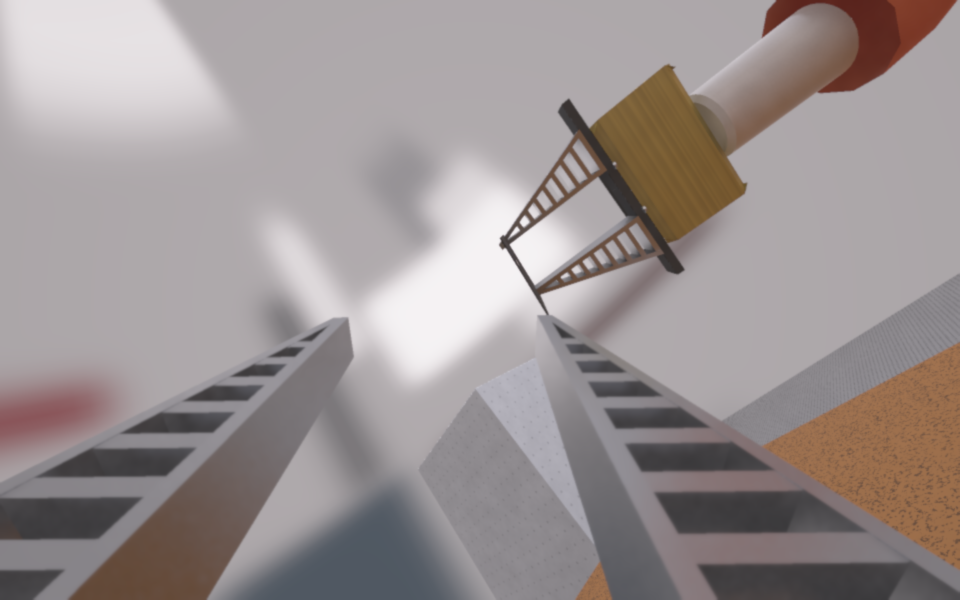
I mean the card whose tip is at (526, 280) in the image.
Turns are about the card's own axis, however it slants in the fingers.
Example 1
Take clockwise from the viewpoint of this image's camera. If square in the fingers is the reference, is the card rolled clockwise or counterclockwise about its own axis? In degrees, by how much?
clockwise, 5°
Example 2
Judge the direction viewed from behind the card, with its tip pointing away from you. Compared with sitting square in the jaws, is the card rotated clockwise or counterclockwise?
counterclockwise
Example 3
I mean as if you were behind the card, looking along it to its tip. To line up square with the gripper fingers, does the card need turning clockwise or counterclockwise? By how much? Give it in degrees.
clockwise, 5°
